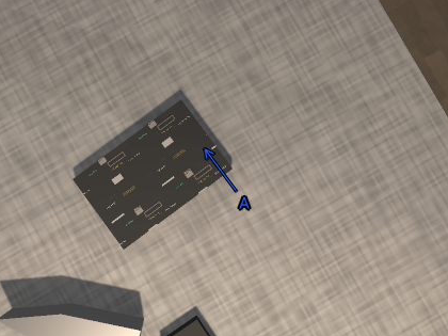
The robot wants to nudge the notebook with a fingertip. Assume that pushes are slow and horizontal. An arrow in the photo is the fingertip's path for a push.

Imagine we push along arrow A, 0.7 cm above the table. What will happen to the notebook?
It slides, and turns counterclockwise by about 25° (seen from above).
